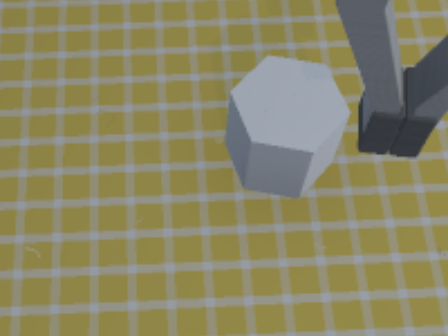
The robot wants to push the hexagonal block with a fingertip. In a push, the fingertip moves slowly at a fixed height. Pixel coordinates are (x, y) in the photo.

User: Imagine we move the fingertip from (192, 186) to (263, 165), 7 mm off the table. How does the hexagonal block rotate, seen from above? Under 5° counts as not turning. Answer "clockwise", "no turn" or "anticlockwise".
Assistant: anticlockwise

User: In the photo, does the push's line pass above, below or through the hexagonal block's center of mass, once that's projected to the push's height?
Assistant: Below it

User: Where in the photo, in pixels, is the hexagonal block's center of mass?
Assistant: (283, 128)
